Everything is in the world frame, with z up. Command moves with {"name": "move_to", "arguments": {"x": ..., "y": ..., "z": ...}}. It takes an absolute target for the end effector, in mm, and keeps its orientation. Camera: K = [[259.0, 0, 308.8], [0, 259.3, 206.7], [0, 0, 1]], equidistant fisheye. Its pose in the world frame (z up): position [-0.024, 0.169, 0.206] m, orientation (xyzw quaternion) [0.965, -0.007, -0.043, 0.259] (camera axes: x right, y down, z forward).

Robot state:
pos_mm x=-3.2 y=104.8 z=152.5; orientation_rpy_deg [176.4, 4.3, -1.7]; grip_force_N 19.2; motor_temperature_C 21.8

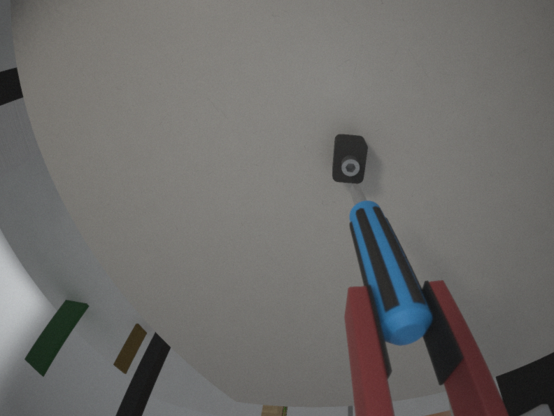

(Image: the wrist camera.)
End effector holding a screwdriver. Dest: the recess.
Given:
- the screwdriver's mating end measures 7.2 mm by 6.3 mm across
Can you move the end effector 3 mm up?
{"name": "move_to", "arguments": {"x": -3.2, "y": 104.8, "z": 155.5}}

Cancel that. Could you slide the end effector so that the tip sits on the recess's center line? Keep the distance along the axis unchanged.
{"name": "move_to", "arguments": {"x": -3.4, "y": 103.5, "z": 152.5}}
